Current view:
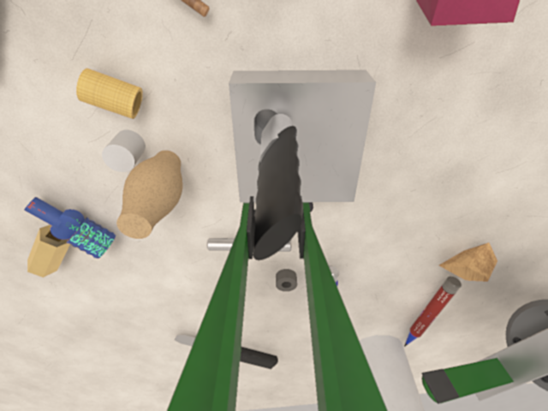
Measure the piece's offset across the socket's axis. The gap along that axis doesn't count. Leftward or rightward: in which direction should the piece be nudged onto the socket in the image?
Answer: Leftward
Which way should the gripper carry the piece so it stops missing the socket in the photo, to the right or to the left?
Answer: It should carry it to the left.
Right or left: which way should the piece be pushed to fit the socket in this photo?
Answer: It should be pushed to the left.
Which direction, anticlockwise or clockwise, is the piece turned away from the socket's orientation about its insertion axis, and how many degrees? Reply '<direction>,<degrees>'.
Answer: clockwise,32.0
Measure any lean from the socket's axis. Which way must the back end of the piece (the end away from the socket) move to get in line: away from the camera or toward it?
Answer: Toward it
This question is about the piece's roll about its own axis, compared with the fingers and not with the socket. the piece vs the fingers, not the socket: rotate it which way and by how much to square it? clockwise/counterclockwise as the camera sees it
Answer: counterclockwise, 32.0°
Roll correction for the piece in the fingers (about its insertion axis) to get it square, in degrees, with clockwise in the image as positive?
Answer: -32.0°
